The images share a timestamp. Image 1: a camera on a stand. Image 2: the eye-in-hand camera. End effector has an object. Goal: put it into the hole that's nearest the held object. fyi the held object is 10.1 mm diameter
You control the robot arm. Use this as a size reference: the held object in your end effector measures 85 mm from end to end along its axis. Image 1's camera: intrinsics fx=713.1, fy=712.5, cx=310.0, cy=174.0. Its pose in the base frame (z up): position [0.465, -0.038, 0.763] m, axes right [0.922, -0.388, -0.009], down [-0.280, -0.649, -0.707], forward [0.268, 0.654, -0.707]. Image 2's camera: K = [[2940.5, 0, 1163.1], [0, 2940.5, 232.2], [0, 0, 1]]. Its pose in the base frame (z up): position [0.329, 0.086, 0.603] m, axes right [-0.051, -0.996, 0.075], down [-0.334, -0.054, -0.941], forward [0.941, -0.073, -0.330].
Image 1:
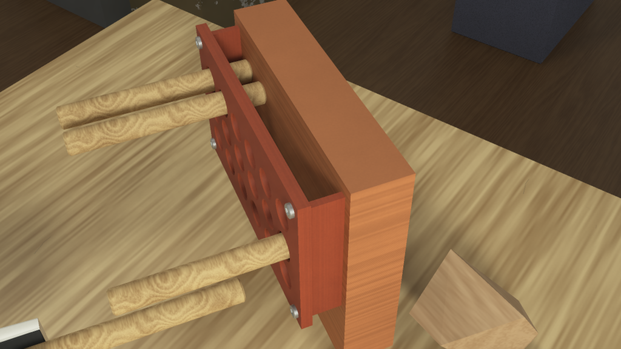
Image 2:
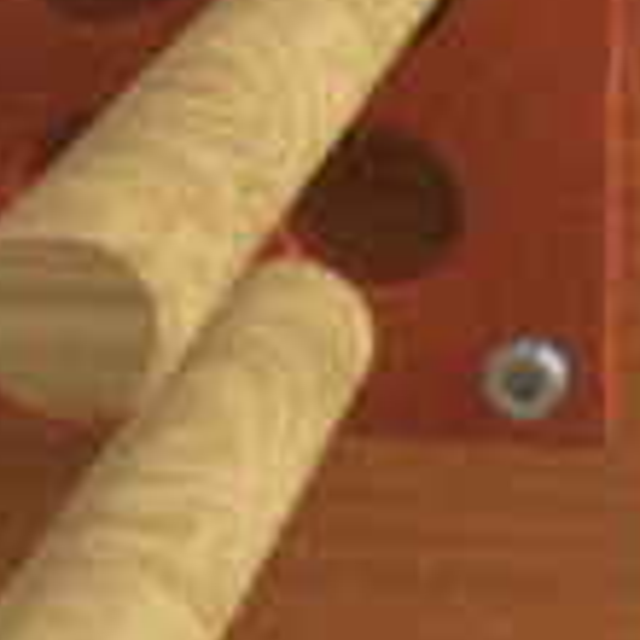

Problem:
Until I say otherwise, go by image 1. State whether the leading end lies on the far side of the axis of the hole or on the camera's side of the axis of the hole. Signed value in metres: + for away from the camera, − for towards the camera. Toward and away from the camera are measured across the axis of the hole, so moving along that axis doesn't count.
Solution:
0.0023
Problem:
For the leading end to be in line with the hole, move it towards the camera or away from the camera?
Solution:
towards
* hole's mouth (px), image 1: [285, 273]
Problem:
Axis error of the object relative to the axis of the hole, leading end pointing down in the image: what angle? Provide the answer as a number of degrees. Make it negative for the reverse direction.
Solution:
0.0
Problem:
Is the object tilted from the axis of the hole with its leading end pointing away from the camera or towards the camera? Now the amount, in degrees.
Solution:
0.0°
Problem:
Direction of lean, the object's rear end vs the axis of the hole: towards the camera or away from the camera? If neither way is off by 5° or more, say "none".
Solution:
none
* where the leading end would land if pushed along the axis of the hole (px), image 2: [352, 236]
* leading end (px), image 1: [242, 289]
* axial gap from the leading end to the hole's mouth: 0.0179 m
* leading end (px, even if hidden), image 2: [292, 331]
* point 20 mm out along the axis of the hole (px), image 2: [303, 315]
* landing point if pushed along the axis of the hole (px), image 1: [284, 274]
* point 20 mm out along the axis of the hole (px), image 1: [237, 290]
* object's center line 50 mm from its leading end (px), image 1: [116, 332]
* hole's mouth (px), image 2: [369, 209]
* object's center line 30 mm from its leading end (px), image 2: [163, 538]
